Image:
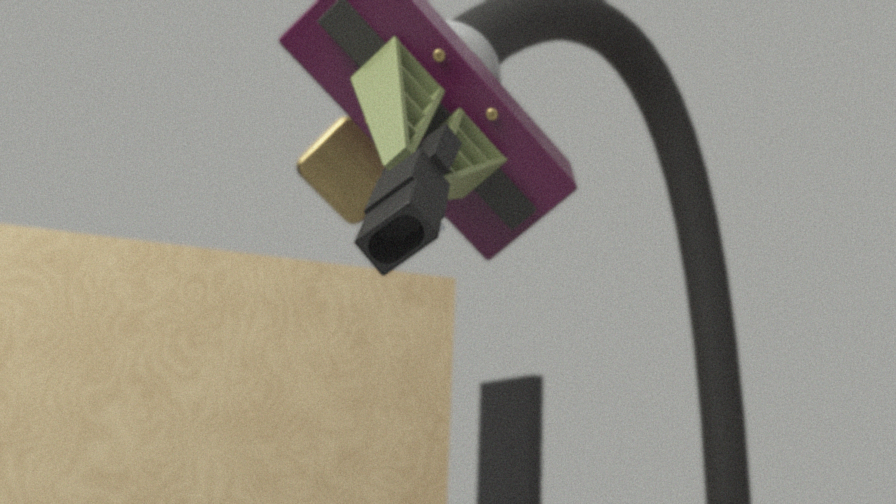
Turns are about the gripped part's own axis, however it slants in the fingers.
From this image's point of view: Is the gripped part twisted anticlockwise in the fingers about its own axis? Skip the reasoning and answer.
no
